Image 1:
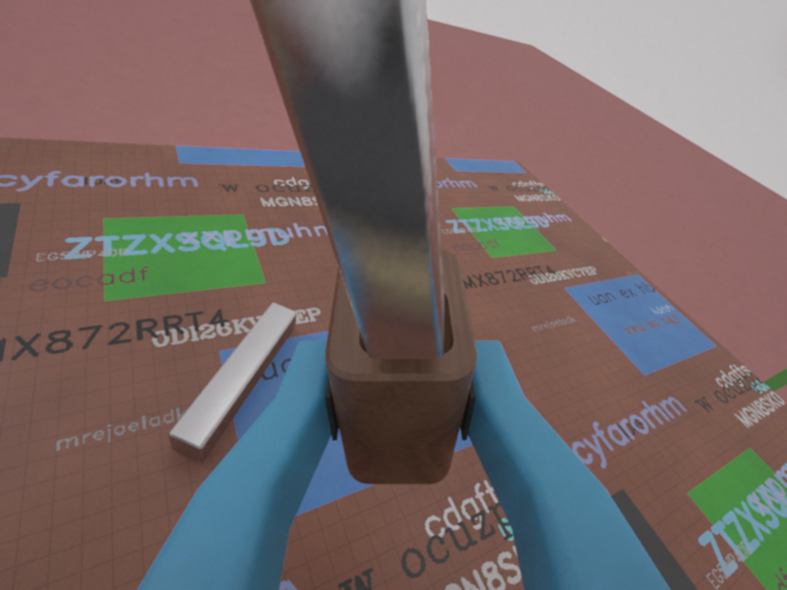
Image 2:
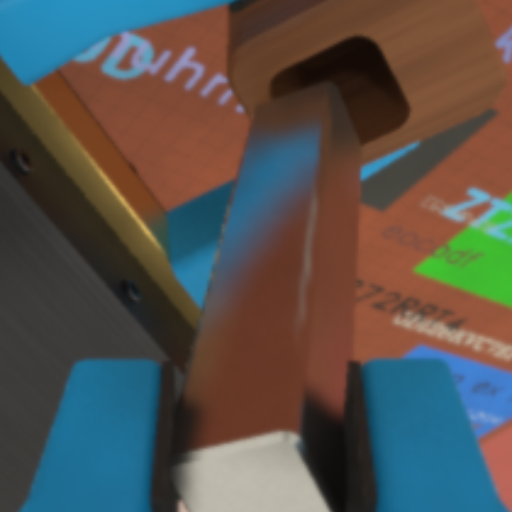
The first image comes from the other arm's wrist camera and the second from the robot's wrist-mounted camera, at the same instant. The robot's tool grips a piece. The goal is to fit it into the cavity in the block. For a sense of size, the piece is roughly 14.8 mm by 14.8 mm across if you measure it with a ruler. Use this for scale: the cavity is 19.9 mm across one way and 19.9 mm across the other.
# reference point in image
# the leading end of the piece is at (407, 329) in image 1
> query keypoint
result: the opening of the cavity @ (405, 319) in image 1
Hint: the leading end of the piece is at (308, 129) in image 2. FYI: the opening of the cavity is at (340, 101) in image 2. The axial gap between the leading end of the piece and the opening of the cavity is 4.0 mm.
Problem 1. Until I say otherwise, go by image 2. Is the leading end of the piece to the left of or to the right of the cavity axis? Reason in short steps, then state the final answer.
Tip at (308, 129), cavity at (340, 101)
Gap along the axis ≈ 4.0 mm
Pushed straight in, it lands at (306, 117)
Its miss has a component of 35.1 px to the left
Scale that way ≈ 5.92 px/mm
Offset = 35.1 / 5.92 = 5.9 mm
Answer: Left

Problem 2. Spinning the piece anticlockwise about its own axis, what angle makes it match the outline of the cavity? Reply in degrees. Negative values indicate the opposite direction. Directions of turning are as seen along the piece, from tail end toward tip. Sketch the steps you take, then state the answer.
Across its tip, its midline runs from (270, 142) to (346, 117)
Matched to the cavity, that would run from (272, 145) to (344, 114)
So it's rolled about 5° clockwise
Answer: +5

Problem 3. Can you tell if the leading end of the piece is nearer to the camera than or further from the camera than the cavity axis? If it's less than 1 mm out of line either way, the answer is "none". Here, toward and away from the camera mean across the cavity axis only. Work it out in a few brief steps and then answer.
Image 2: tip at (308, 129), cavity at (340, 101)
Image 1: tip at (407, 329), cavity at (405, 319)
Let g be the gap along the axis, d the offset away from image 2's camera, and s the offset to the right in image 2
s ≈ -5.9 mm
In image 2 it looks 3.8 mm out along the axis: 0.51 g + 0.86 d + 0.03 s = 3.8
In image 1 it looks -2.1 mm out along the axis: 0.67 g - 0.22 d + 0.71 s = -2.1
Solving: g = 3.9 mm, d = 2.3 mm
Answer: Further

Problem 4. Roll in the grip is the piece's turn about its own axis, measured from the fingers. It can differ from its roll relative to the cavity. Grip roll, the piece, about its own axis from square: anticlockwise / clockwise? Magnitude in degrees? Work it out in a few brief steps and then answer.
Across its tip, its midline runs from (270, 142) to (346, 117)
Square in the fingers, that would run from (267, 127) to (348, 131)
So it's rolled about 23° anticlockwise
Answer: Anticlockwise, 23 deg

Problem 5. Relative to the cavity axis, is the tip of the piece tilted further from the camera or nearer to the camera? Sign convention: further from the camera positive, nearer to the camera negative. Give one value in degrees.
+6

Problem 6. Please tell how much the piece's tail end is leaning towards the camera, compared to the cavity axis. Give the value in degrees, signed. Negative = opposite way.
+6

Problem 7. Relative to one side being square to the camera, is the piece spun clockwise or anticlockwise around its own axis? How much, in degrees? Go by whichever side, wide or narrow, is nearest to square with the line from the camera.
Anticlockwise, 29 deg

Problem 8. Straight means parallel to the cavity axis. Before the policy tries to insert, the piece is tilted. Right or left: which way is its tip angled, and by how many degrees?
Right, 6 degrees
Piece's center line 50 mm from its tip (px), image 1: (357, 55)
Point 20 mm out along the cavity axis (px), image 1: (408, 246)
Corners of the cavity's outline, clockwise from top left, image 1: (363, 287), (446, 287), (455, 355), (357, 355)
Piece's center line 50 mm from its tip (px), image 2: (281, 310)
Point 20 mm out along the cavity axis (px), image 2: (350, 167)
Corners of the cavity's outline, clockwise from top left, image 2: (259, 81), (369, 26), (418, 120), (313, 168)
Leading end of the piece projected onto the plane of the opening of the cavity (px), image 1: (406, 341)
